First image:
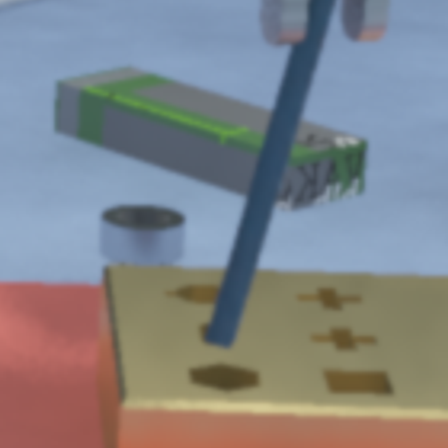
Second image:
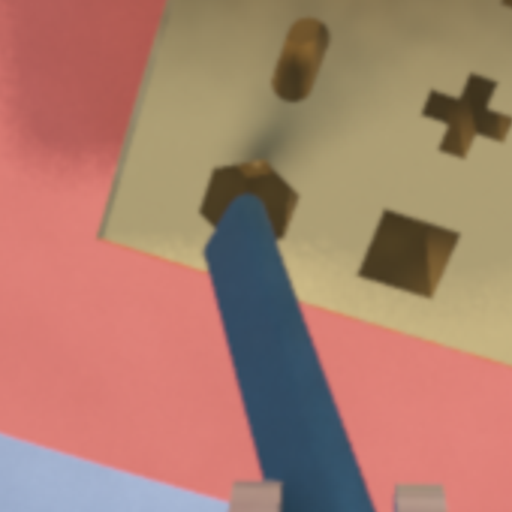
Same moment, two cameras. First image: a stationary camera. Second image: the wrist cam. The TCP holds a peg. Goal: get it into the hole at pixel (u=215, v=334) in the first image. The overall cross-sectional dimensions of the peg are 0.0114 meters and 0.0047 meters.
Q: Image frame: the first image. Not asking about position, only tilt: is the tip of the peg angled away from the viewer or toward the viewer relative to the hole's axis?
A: Toward

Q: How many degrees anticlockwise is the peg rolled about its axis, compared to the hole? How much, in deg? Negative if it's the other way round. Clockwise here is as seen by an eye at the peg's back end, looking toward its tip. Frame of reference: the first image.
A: -13

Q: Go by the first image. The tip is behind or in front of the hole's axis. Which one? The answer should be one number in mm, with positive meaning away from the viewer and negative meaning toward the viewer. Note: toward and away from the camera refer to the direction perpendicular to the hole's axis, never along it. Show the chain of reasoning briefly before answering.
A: The first image: tip at (220, 339), hole at (215, 334)
The second image: tip at (233, 231), hole at (300, 60)
Let g be the gap along the axis, d the offset away from the first image's camera, and s the offset to the right in the first image
s ≈ 1.0 mm
In the first image it looks -0.8 mm out along the axis: 0.94 g + 0.34 d = -0.8
In the second image it looks 23.3 mm out along the axis: 0.34 g - 0.9 d + 0.28 s = 23.3
Solving: g = 7.4 mm, d = -22.8 mm
Final answer: -22.8
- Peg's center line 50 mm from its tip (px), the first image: (300, 68)
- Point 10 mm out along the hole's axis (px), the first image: (218, 282)
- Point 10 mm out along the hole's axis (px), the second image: (296, 88)
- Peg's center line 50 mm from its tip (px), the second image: (306, 464)
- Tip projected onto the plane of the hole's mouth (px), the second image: (238, 205)
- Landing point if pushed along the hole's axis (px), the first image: (217, 378)

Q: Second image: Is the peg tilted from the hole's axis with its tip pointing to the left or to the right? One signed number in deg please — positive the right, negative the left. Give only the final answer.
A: -13

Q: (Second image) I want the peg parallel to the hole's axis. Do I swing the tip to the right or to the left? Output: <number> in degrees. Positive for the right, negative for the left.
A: 13

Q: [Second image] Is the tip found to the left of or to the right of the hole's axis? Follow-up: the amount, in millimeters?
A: Left, 4.8 mm
